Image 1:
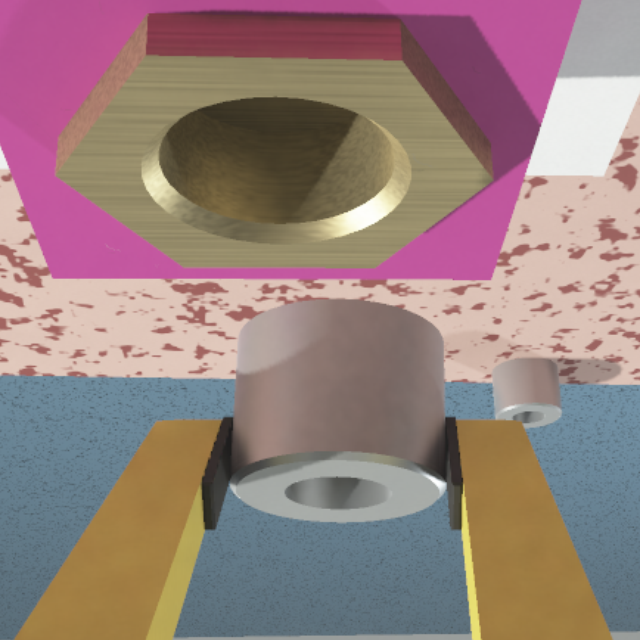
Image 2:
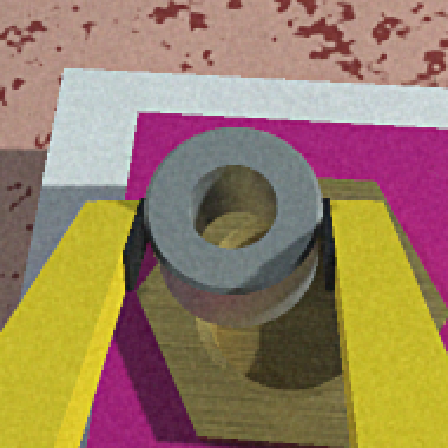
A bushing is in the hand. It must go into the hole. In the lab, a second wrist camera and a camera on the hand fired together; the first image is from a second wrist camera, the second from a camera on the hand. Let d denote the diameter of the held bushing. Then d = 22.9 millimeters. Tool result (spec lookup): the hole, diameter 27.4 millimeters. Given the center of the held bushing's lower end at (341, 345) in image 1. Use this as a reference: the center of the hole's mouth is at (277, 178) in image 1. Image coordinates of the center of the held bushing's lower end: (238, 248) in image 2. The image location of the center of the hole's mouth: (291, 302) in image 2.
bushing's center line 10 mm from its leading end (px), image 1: (339, 429)
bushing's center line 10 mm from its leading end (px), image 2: (235, 225)
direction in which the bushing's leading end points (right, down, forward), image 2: [0.00, 0.39, 0.92]
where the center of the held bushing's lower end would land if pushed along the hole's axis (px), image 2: (248, 289)
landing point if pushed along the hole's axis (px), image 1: (337, 186)
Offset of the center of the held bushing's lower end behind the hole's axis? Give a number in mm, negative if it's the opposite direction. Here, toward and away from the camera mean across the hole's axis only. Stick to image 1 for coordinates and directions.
1.8
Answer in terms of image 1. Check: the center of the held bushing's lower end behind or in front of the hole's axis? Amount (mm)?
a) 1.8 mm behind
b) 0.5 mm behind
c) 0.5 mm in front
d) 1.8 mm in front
a
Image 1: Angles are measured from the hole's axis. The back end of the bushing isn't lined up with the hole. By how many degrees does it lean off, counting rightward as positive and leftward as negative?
-2°
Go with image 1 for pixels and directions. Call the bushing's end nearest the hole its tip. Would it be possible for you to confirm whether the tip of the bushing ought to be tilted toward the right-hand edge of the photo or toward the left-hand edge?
It ought to be tilted toward the left-hand edge.
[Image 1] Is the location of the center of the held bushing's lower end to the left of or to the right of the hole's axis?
right
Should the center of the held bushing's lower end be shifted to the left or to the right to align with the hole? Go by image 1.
left
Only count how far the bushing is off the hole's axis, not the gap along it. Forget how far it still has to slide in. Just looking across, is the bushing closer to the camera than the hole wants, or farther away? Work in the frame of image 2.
farther away
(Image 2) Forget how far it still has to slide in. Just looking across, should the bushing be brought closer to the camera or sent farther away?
closer
